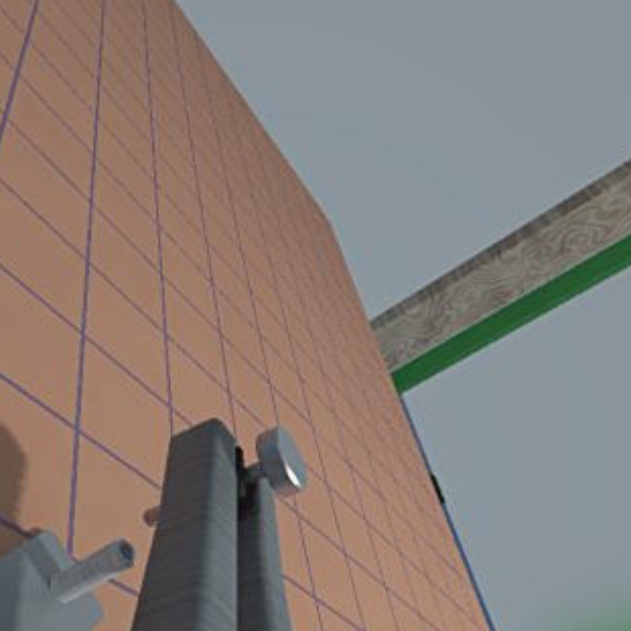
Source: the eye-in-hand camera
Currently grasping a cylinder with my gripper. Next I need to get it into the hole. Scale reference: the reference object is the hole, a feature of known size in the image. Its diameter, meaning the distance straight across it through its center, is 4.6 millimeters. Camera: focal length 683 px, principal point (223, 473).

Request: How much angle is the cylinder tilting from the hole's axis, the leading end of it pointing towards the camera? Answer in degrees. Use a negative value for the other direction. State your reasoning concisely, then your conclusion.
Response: If it were straight, the cylinder would be seen about 59° from end-on
It's seen about 62° from end-on
Its rear end leans 62 - 59 = 3° further from the camera, so its leading end points nearer to the camera
=> 3

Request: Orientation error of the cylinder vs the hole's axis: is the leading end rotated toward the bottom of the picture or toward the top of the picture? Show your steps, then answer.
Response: Leading end at (146, 519)
30 mm back along its center line: (253, 474)
If it were straight, that would be at (244, 463)
The difference has a component of 13.3 px toward the bottom of the picture
At about 4.36 px/mm, that's 13.3 / 4.36 = 3.1 mm
Its rear end leans asin(3.1 / 30) = 6° that way, so its leading end points toward the top of the picture
=> Up

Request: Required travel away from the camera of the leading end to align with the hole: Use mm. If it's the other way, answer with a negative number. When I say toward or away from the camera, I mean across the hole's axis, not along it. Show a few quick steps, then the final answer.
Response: Leading end at (146, 519), hole at (126, 552)
Gap along the axis ≈ 5.1 mm
Pushed straight in, it lands at (131, 528)
Its miss has a component of 15.0 px further from the camera
Scale that way ≈ 2.29 px/mm
Offset = 15.0 / 2.29 = 6.6 mm
=> -6.6

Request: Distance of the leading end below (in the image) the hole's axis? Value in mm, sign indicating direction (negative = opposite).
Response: -4.5

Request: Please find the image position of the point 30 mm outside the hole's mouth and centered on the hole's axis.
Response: (226, 496)

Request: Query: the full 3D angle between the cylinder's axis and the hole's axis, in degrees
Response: 7
